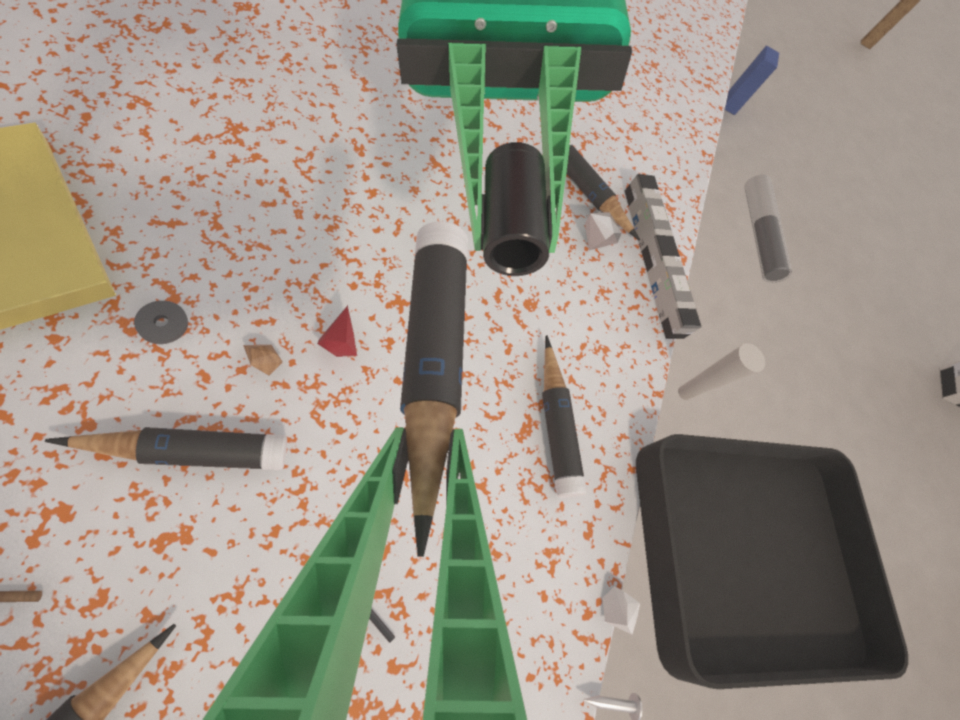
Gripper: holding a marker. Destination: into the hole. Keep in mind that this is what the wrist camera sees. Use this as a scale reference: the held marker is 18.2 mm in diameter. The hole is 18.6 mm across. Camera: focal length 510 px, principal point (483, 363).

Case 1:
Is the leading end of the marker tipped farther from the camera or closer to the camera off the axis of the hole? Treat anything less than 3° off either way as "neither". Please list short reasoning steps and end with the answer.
Leading end at (442, 237)
50 mm back along its center line: (433, 362)
If it were straight, that would be at (433, 362)
The difference has a component of 0.0 px closer to the camera
At about 1.47 px/mm, that's 0.0 / 1.47 = 0.0 mm
Its tail end leans asin(0.0 / 50) = 0° that way
=> neither

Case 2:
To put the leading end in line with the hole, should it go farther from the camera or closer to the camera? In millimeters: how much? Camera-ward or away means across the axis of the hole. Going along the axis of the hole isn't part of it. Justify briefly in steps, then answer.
Leading end at (442, 237), hole at (516, 257)
Gap along the axis ≈ 8.0 mm
Pushed straight in, it lands at (443, 220)
Its miss has a component of 34.9 px closer to the camera
Scale that way ≈ 1.76 px/mm
Offset = 34.9 / 1.76 = 19.8 mm
=> 19.8 mm farther
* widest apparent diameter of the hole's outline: 47 px
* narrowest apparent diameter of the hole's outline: 30 px
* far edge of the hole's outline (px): (514, 271)
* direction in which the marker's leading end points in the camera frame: [0.02, -0.89, 0.45]
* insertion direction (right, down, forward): [0.02, -0.89, 0.45]
